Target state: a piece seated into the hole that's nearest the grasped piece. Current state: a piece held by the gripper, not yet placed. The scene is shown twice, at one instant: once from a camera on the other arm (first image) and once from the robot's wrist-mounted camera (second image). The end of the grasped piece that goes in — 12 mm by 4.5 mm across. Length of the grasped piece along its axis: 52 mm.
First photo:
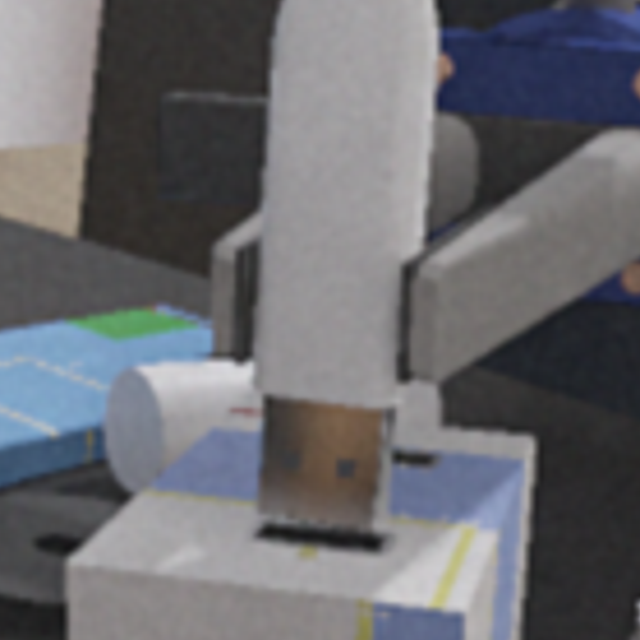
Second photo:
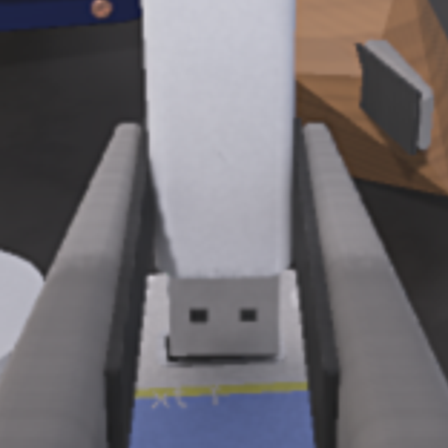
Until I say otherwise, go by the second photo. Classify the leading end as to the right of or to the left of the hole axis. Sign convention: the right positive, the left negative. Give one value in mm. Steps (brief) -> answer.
Leading end at (224, 342), hole at (220, 345)
Gap along the axis ≈ 1.4 mm
Pushed straight in, it lands at (224, 353)
Its miss has a component of 3.6 px to the right
Scale that way ≈ 8.94 px/mm
Offset = 3.6 / 8.94 = 0.4 mm
Final answer: 0.4

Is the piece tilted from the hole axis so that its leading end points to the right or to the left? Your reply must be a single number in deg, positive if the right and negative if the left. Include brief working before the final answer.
Leading end at (224, 342)
30 mm back along its center line: (220, 107)
If it were straight, that would be at (224, 95)
The difference has a component of 3.7 px to the left
At about 9.93 px/mm, that's 3.7 / 9.93 = 0.4 mm
Its back end leans asin(0.4 / 30) = 1° that way, so its leading end points to the right
Final answer: 1

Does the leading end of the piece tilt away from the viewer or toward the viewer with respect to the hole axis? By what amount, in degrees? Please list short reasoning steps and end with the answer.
Leading end at (224, 342)
30 mm back along its center line: (220, 107)
If it were straight, that would be at (224, 95)
The difference has a component of 10.4 px toward the viewer
At about 4.29 px/mm, that's 10.4 / 4.29 = 2.4 mm
Its back end leans asin(2.4 / 30) = 5° that way, so its leading end points away from the viewer
Final answer: away, 5°

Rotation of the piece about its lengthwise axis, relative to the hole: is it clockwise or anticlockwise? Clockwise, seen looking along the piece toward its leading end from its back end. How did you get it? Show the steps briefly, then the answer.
Across its leading end, its midline runs from (170, 342) to (278, 341)
Matched to the hole, that would run from (170, 345) to (278, 339)
So it's rolled about 4° clockwise
Final answer: clockwise

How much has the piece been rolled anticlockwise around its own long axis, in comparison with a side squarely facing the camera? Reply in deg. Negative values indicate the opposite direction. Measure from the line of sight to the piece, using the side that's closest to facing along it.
0
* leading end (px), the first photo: (321, 517)
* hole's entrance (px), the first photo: (320, 537)
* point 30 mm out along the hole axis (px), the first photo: (332, 222)
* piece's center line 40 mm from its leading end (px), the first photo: (352, 94)
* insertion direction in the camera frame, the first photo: [-0.04, 0.95, 0.30]
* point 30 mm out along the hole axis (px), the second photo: (220, 103)
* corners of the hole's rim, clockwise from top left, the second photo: (165, 334), (272, 329), (277, 357), (166, 362)
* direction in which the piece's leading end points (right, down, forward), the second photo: [0.01, 0.91, 0.40]
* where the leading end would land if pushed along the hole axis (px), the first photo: (320, 532)
